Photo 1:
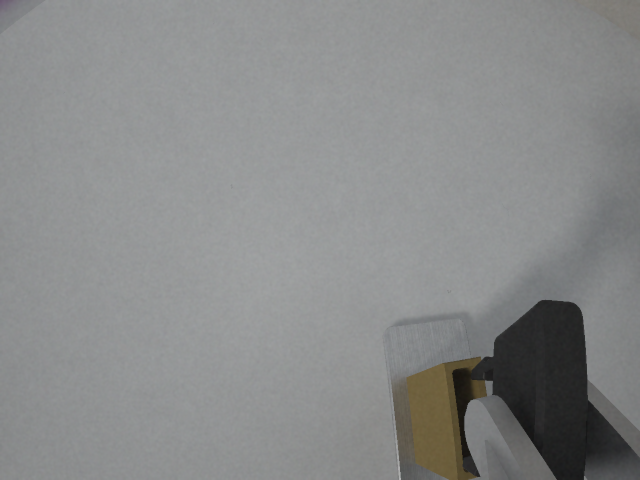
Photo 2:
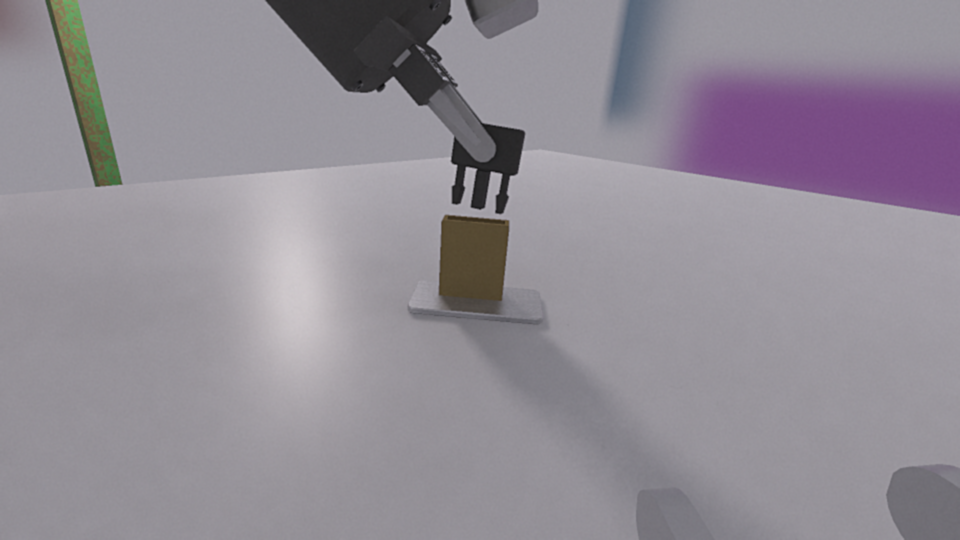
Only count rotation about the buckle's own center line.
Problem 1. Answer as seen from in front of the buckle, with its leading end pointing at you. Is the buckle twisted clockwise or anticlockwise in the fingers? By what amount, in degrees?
15° anticlockwise
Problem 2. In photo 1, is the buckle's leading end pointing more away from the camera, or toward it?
Away
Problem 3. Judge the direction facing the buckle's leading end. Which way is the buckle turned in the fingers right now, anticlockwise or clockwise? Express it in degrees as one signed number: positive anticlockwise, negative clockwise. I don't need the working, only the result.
15
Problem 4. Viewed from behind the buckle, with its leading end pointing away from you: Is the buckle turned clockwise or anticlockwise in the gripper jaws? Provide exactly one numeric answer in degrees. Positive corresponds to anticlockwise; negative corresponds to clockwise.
-15
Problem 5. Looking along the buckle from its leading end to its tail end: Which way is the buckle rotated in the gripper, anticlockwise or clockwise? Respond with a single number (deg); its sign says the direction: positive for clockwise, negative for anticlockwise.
-15
